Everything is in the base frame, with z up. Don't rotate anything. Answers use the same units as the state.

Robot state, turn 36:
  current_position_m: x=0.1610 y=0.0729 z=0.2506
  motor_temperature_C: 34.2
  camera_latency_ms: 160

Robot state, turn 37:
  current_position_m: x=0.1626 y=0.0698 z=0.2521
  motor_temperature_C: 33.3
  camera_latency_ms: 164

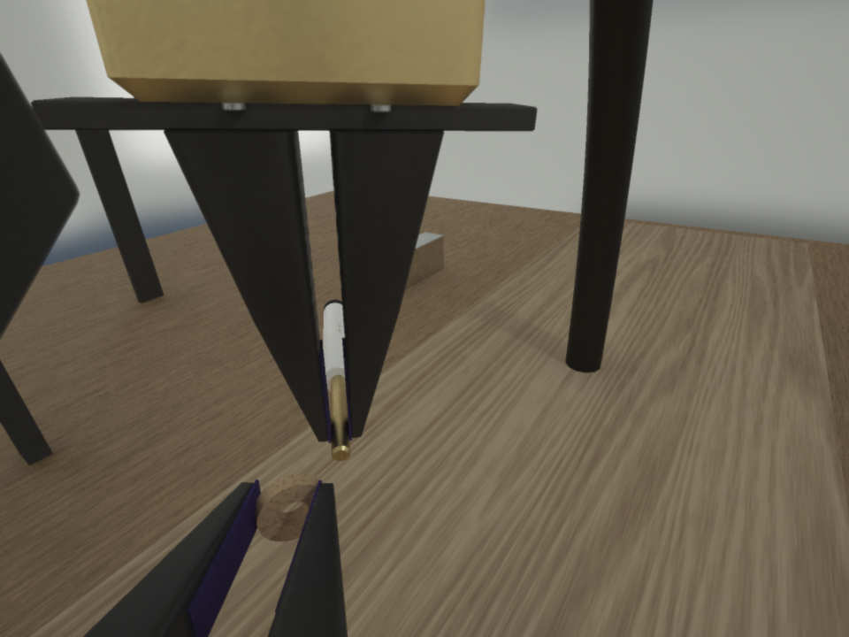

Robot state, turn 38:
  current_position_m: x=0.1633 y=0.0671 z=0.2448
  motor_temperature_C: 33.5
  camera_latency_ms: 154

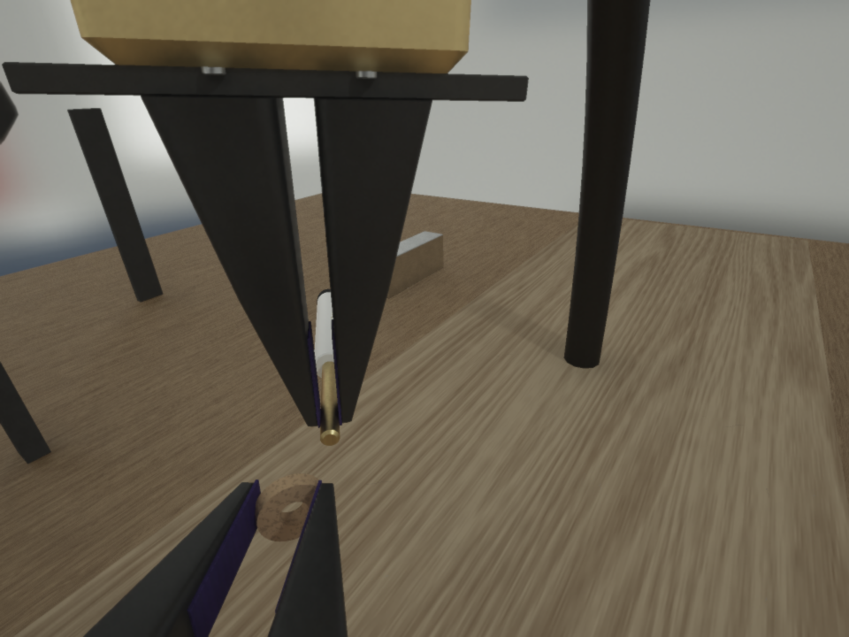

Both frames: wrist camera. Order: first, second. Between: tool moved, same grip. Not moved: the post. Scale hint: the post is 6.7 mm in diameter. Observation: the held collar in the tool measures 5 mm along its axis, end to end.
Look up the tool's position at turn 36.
x=0.1610 y=0.0729 z=0.2506
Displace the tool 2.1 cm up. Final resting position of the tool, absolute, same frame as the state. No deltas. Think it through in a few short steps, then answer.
Now at x=0.1633 y=0.0671 z=0.2448
Move by x=0.0000 y=0.0000 z=0.0210
x: 0.1633 + 0.0000 = 0.1633
y: 0.0671 + 0.0000 = 0.0671
z: 0.2448 + 0.0210 = 0.2658
Answer: x=0.1633 y=0.0671 z=0.2658
